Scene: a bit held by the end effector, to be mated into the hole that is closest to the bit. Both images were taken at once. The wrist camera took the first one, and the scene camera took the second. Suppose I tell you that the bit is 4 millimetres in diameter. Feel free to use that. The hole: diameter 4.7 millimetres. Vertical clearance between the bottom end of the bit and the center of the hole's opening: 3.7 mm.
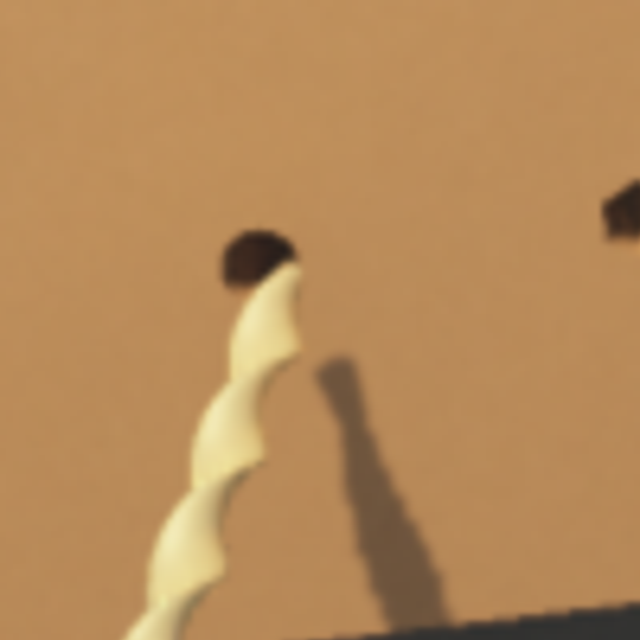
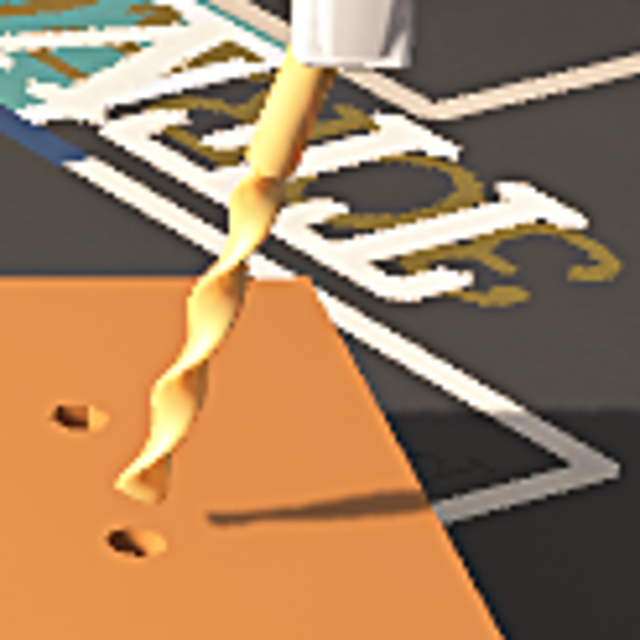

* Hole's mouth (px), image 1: (259, 266)
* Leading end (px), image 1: (286, 292)
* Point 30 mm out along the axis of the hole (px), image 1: (291, 499)
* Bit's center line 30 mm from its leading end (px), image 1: (171, 620)
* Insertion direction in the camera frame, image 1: [0.00, -0.31, 0.95]
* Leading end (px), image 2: (140, 492)
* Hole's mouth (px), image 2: (136, 542)
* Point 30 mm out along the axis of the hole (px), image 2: (171, 192)
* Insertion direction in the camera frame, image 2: [-0.04, 0.90, 0.44]
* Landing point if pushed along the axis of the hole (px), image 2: (136, 534)
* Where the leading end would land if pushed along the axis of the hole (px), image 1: (282, 267)
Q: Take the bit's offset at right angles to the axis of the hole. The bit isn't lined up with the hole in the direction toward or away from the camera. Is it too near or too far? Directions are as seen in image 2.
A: Too far
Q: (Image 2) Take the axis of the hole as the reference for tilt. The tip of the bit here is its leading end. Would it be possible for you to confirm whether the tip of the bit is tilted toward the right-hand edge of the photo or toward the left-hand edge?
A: It is tilted toward the left-hand edge.
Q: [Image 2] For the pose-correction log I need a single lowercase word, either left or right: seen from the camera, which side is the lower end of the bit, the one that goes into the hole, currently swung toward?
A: left
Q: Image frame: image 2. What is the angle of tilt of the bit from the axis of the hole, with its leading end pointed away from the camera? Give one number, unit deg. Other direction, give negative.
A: 13
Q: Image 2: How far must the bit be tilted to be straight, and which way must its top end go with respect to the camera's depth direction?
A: 13 degrees, top end away from the camera
